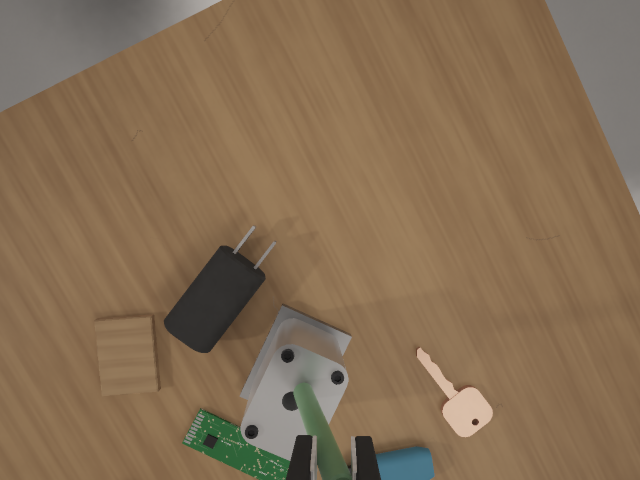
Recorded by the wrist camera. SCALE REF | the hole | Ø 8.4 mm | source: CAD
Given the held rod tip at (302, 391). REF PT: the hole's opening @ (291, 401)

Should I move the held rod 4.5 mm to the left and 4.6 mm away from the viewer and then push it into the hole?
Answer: Not yet. Swing the held rod's tail end 10° to the left, pivoting on its leading end. Then make that move, and slide it straight in.
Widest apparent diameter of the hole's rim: 20 px
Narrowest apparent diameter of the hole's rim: 19 px
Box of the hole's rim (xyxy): [281, 391, 301, 410]
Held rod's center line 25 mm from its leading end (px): (314, 421)
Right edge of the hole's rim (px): (301, 401)
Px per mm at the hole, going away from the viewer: 2.3
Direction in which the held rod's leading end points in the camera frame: [-0.22, -0.09, 0.97]
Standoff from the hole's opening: 0.7 mm
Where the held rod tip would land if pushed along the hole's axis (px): (302, 390)
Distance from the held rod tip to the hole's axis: 6.4 mm
